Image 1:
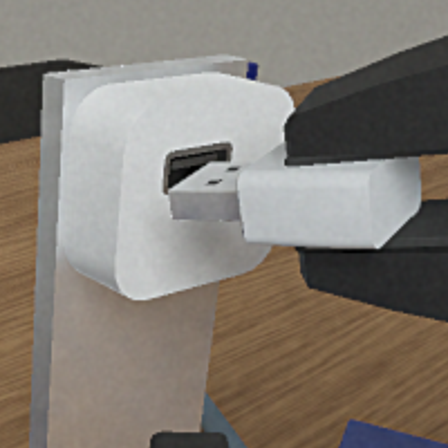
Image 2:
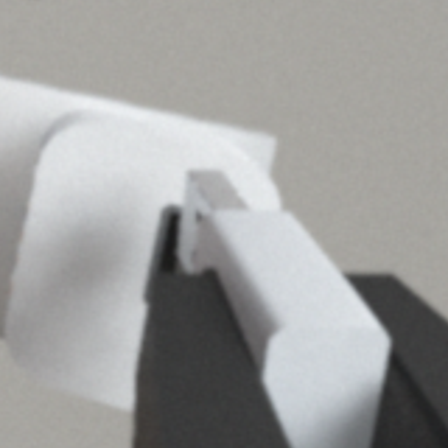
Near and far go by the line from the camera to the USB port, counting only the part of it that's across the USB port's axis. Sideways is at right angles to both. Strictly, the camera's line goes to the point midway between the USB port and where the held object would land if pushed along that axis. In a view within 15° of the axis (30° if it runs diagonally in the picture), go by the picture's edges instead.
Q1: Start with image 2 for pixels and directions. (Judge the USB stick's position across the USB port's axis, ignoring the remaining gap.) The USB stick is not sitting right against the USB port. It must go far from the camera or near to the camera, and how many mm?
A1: Far from the camera, by 7 mm.

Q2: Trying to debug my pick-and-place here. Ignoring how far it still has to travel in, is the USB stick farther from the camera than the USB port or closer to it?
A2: Closer

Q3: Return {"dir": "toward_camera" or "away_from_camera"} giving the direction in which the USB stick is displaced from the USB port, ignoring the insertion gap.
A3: {"dir": "toward_camera"}

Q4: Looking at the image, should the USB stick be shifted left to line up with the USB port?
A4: Yes

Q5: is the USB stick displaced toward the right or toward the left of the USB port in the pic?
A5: toward the right

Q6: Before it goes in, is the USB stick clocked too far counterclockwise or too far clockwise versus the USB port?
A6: counterclockwise

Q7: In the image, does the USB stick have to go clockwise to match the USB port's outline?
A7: Yes.

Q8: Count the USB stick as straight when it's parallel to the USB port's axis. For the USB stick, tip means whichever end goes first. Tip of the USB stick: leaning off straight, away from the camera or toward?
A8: Toward

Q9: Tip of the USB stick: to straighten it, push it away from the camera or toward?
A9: Away
